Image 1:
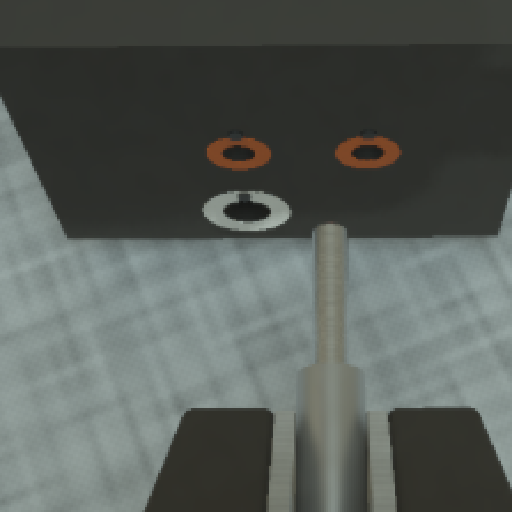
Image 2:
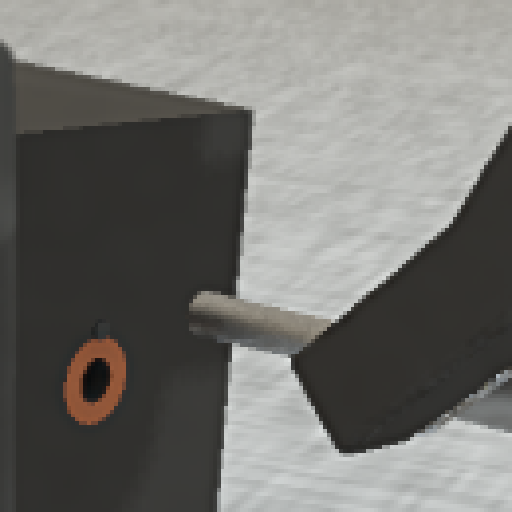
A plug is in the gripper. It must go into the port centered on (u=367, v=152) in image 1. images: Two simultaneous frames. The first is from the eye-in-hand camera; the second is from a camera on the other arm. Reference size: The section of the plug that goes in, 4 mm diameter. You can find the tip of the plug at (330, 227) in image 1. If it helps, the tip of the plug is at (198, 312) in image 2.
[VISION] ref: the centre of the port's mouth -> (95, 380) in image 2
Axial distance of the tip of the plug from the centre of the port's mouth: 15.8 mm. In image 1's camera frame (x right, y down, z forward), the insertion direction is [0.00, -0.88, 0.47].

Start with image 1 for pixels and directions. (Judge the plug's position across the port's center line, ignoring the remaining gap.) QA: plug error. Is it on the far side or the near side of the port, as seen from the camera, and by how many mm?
Near side, 11 mm
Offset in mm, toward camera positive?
11 mm
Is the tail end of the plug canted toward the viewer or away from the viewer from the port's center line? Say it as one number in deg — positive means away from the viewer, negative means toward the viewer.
-1
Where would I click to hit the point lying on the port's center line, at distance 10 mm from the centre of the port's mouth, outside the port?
(369, 221)
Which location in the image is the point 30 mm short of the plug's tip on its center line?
(331, 485)
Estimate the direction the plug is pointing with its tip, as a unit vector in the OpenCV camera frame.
[0.00, -0.87, 0.49]
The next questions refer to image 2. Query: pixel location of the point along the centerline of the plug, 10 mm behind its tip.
(285, 333)
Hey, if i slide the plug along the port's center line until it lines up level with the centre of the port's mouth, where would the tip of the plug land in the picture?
(68, 277)
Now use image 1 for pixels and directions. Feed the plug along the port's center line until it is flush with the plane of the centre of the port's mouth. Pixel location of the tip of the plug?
(329, 110)
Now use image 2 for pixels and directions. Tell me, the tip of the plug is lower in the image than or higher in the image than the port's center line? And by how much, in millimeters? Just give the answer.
higher, 9 mm
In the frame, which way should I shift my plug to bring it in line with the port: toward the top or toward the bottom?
bottom
